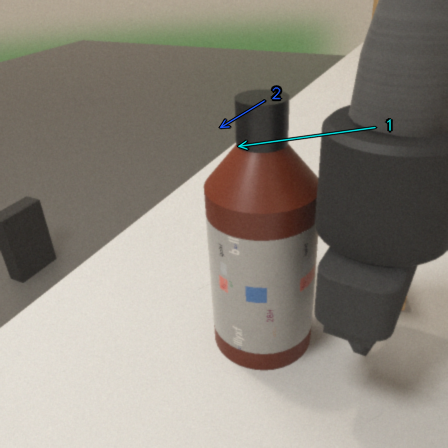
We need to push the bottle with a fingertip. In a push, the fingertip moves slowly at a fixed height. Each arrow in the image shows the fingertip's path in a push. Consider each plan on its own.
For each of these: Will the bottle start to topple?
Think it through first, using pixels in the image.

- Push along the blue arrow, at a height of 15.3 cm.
Center of mass: (262, 253)
Path: (264, 100) to (220, 127)
The push is 15.3 cm up, and the edge of the base is 3.3 cm past the center of mass.
Tipping takes table friction over about 0.2, and most tables have more.
Answer: Yes.

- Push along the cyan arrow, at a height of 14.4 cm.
Center of mass: (262, 253)
Path: (375, 127) to (238, 146)
The push is 14.4 cm up, and the edge of the base is 3.3 cm past the center of mass.
Tipping takes table friction over about 0.2, and most tables have more.
Answer: Yes.
